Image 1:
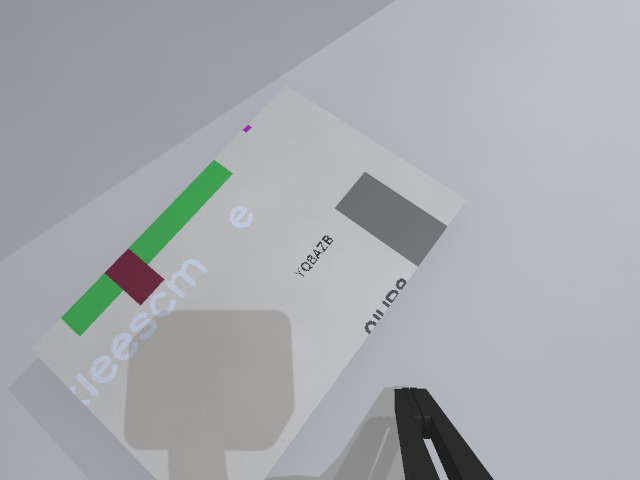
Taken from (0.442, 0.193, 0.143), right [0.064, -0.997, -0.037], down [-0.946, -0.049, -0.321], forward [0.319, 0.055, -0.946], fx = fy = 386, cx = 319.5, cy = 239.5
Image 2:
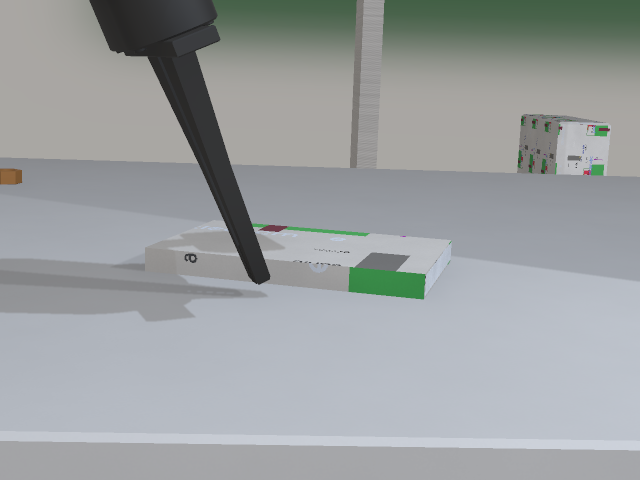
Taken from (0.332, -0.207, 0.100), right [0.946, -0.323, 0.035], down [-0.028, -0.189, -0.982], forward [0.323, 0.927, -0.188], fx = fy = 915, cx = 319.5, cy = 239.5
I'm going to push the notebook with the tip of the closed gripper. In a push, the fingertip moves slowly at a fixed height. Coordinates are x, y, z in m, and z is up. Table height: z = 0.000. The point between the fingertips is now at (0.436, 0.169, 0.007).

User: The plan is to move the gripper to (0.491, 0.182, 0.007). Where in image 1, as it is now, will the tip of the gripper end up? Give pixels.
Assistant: (372, 234)

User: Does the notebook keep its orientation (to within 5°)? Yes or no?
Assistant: No
